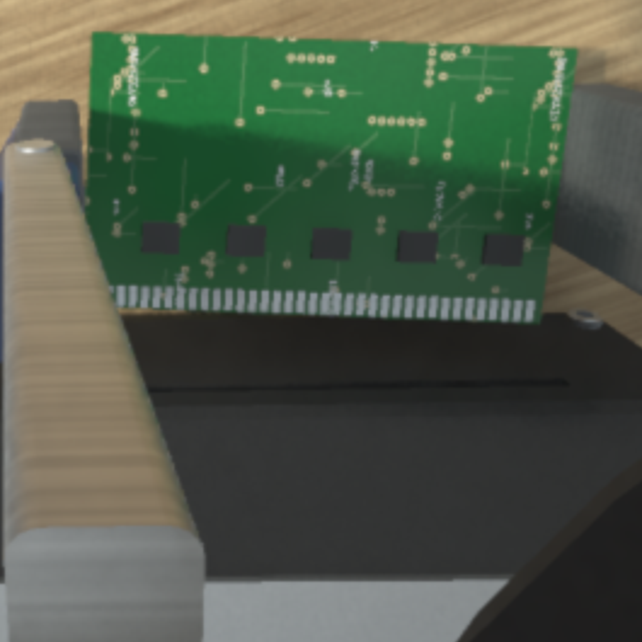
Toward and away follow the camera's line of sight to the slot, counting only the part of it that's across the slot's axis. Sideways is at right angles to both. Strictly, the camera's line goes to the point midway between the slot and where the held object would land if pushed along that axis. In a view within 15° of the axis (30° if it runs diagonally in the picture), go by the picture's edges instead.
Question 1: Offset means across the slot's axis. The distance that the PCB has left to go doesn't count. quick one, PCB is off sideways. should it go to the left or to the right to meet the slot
to the right

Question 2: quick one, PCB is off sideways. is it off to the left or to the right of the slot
to the left

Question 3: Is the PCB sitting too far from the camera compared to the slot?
Yes

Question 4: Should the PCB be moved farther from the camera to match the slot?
No

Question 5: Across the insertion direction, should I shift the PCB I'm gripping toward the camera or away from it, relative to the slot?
I should shift it toward the camera.

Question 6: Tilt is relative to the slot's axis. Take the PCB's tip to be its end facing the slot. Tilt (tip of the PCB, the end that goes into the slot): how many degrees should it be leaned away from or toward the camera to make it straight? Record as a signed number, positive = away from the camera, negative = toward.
8°

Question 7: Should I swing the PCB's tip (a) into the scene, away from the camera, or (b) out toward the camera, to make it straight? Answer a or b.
a
